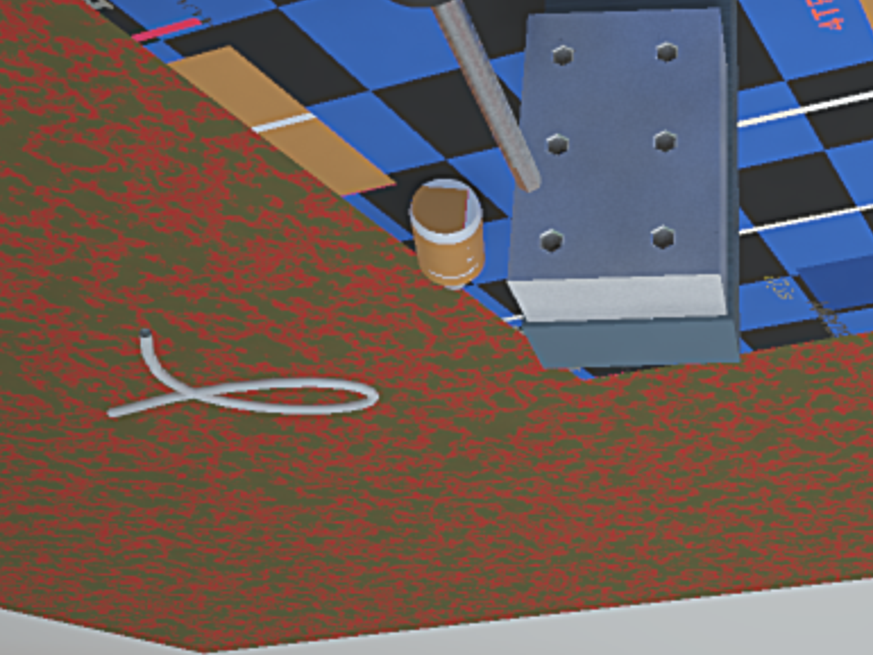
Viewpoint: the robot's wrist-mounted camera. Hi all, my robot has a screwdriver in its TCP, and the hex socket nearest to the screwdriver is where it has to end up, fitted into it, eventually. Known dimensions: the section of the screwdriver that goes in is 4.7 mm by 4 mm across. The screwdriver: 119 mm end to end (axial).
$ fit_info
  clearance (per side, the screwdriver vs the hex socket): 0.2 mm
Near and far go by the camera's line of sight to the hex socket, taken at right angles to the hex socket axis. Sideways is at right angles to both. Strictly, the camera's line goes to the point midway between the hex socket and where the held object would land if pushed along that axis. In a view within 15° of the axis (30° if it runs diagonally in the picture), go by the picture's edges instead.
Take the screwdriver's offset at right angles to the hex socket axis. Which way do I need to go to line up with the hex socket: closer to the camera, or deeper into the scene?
Deeper into the scene.

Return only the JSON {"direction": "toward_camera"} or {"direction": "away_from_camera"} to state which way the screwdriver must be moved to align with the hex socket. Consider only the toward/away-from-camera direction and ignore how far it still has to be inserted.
{"direction": "away_from_camera"}

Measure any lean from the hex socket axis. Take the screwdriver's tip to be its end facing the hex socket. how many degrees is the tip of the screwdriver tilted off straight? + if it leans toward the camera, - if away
-4°
